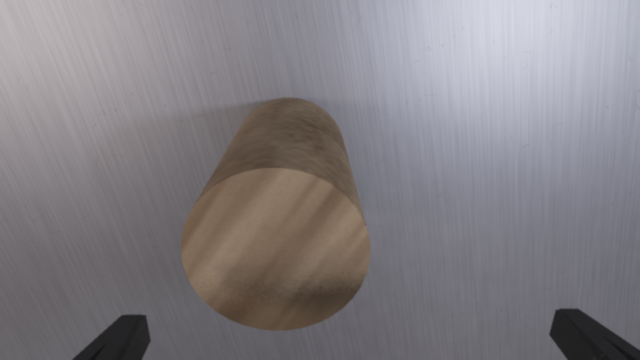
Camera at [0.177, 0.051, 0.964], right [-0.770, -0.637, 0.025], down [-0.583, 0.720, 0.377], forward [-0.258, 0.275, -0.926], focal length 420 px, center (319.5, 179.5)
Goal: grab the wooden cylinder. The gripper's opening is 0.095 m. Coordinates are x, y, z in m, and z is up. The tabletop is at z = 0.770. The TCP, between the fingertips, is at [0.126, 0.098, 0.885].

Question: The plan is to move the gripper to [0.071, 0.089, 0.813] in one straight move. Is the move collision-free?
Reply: No

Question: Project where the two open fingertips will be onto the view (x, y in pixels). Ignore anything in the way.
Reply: [335, 257] and [558, 254]

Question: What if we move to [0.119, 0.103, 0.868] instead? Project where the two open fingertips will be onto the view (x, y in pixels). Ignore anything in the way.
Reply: [183, 306] and [519, 302]

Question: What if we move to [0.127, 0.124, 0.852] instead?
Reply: [140, 302] and [432, 298]
